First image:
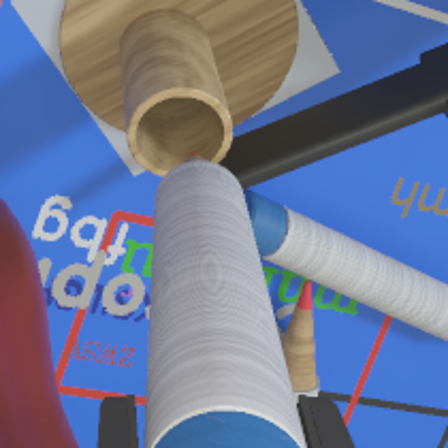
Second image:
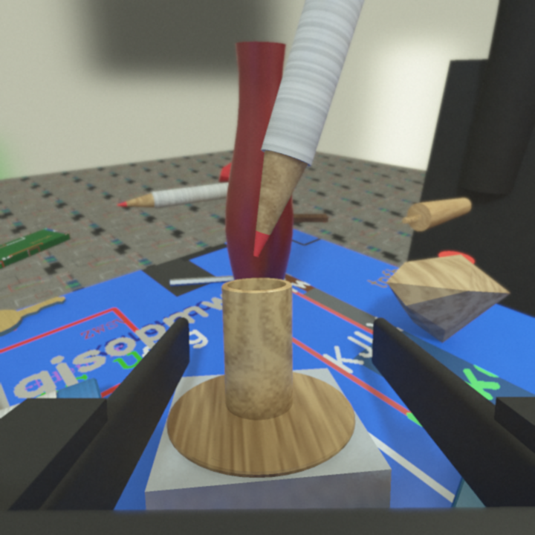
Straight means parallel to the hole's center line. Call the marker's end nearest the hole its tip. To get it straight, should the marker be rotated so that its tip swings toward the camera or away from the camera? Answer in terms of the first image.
Toward the camera
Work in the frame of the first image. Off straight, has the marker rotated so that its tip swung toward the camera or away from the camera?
Away from the camera
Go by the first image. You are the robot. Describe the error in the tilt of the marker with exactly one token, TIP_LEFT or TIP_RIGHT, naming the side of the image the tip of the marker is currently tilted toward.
TIP_RIGHT
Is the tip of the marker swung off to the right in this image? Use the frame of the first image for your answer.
Yes.
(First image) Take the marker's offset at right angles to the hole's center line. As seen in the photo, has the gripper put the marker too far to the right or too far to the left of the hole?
It has put it too far to the right.
